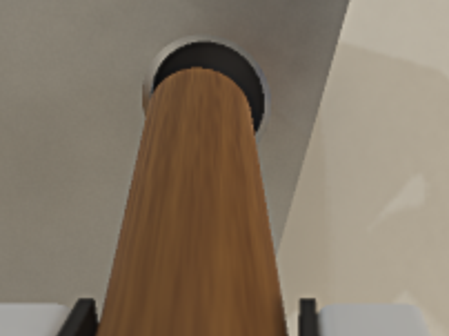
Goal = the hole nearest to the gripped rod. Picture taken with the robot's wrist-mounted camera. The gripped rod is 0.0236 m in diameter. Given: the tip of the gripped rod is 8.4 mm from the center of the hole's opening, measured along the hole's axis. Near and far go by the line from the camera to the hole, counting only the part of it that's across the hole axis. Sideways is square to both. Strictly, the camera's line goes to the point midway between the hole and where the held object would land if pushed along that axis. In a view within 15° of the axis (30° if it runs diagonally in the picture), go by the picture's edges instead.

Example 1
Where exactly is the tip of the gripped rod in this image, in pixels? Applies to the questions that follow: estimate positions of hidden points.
[199, 118]
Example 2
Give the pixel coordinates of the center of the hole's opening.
[206, 103]
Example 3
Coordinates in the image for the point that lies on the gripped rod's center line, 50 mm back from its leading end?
[197, 221]
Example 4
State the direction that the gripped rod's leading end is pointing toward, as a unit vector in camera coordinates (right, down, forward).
[-0.10, -0.57, 0.82]
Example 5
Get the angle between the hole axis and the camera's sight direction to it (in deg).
15°
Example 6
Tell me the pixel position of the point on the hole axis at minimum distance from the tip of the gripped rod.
[202, 112]
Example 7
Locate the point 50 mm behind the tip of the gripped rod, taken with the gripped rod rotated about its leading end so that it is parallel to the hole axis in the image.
[159, 196]
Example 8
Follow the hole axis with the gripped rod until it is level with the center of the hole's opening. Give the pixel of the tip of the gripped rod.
[204, 109]
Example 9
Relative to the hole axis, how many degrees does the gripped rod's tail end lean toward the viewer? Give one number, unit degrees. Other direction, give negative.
-1
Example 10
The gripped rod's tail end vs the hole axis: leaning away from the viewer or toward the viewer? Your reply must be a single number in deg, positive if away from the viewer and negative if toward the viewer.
+1
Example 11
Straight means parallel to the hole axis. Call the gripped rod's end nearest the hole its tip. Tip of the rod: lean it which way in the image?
Right
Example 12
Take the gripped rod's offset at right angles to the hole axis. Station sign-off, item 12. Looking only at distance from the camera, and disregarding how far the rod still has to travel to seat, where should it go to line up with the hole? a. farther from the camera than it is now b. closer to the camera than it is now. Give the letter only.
b
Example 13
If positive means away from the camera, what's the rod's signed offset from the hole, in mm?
+1.4 mm
